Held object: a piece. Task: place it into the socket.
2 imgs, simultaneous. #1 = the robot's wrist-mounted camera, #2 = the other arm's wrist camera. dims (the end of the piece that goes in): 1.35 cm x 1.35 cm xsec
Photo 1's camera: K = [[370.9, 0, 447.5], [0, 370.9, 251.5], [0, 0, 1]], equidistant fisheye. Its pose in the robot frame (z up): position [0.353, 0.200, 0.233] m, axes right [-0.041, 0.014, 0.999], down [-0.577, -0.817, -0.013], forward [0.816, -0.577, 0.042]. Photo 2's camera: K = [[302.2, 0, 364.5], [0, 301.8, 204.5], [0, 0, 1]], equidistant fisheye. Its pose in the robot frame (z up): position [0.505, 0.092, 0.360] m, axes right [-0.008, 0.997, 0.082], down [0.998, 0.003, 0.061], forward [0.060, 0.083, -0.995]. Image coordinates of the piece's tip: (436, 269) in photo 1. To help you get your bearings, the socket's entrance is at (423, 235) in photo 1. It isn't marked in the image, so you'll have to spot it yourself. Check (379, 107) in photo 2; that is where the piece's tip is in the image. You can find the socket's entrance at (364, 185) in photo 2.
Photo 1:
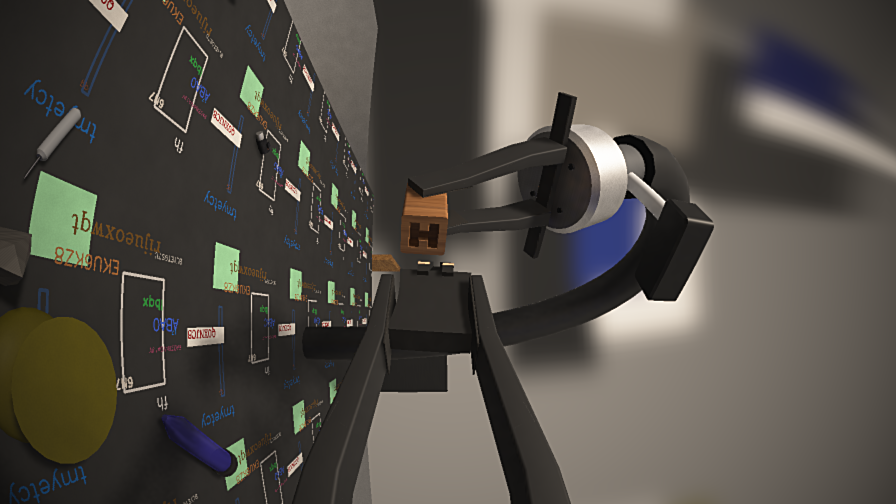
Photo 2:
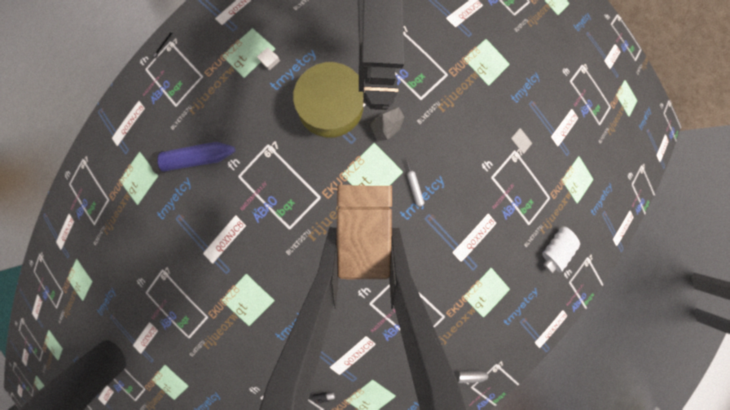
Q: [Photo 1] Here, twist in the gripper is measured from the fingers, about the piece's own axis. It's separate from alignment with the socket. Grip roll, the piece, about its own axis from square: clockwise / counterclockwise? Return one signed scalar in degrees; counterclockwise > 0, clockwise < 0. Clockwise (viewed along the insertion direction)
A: 0

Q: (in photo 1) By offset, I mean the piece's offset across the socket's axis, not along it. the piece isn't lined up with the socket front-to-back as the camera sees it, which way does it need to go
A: back, away from the camera

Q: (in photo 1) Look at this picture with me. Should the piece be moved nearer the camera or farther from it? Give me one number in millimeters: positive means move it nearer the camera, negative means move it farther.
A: -6 mm

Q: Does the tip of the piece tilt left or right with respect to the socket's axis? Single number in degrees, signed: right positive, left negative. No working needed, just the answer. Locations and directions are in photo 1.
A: 4

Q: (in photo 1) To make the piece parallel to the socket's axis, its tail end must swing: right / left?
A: Right

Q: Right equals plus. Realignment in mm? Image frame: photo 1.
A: -6 mm

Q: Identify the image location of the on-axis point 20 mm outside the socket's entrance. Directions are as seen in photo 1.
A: (422, 260)

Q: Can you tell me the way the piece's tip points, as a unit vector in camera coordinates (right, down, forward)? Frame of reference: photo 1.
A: [0.04, -0.57, 0.82]

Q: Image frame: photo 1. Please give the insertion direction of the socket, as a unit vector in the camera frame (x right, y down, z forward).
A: [-0.03, -0.58, 0.82]

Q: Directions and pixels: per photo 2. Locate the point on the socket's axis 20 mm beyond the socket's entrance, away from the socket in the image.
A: (364, 140)

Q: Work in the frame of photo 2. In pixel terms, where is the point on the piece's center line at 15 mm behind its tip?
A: (379, 75)

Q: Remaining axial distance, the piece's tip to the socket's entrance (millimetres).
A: 34 mm

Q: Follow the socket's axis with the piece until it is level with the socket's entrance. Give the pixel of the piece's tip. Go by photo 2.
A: (379, 185)

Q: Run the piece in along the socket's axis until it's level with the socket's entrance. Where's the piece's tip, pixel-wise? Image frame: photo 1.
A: (436, 225)

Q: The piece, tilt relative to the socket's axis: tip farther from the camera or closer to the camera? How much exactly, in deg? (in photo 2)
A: Closer, 4 degrees
